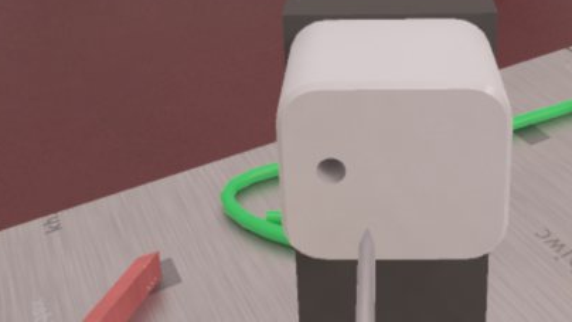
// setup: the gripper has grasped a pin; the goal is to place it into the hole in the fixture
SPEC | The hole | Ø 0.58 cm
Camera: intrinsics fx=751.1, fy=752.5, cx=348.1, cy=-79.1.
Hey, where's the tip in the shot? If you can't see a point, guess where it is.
(367, 229)

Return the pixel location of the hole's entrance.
(331, 171)

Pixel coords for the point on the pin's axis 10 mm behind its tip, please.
(366, 272)

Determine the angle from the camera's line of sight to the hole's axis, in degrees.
36

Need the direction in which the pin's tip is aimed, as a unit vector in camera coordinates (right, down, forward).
[0.04, -0.35, 0.94]

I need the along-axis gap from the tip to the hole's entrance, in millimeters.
10.2

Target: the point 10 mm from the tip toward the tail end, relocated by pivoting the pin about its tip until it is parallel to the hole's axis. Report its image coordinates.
(367, 270)

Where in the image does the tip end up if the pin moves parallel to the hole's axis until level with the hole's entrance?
(367, 192)

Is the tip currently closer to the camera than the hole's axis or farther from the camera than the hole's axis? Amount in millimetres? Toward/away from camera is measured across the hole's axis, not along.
4.5 mm farther

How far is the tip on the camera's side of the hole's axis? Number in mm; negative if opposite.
-4.5

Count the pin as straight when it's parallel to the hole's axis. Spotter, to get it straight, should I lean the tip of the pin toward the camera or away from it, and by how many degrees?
Away from the camera, 3°

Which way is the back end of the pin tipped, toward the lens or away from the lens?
Away from the lens
